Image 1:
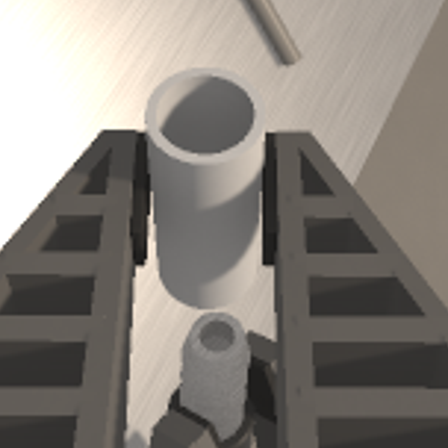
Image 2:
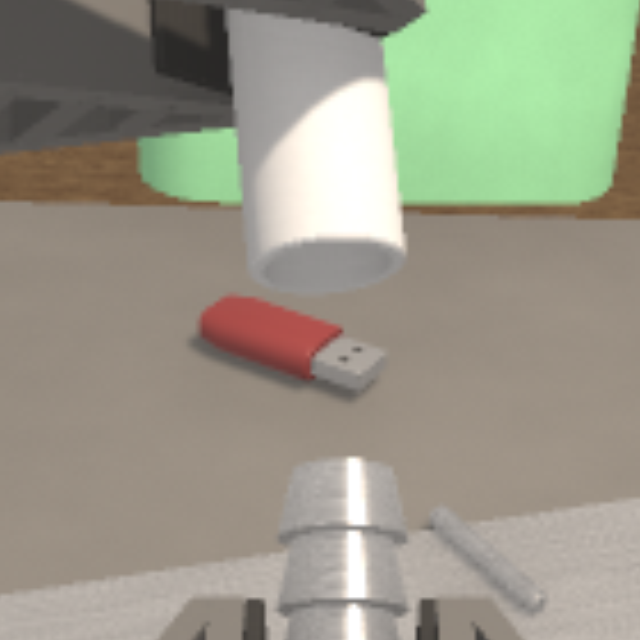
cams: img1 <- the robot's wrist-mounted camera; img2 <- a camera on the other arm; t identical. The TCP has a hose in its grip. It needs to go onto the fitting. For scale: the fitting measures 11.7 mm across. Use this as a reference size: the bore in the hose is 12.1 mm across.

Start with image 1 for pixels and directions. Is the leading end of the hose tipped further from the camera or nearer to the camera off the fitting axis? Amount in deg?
6° further
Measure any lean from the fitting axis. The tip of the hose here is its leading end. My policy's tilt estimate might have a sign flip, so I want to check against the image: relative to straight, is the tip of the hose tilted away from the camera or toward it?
The tip is tilted away from the camera.
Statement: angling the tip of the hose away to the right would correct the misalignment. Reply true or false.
false
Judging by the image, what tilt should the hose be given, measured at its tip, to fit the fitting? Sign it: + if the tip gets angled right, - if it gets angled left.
-2°
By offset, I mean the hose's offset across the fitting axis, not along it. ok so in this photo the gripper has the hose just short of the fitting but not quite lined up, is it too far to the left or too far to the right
too far to the left
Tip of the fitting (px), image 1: (217, 336)
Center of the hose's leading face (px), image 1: (207, 264)
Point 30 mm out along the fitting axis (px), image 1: (225, 225)
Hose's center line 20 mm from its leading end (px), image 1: (206, 191)
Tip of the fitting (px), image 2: (342, 472)
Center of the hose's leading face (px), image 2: (327, 267)
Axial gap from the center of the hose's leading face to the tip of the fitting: 20.3 mm
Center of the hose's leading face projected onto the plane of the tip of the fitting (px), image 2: (325, 477)
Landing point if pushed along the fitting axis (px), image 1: (203, 336)
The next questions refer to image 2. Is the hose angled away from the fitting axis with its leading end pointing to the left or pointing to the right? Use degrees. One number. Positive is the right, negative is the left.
+6
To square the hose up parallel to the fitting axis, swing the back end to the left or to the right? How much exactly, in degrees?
6° right
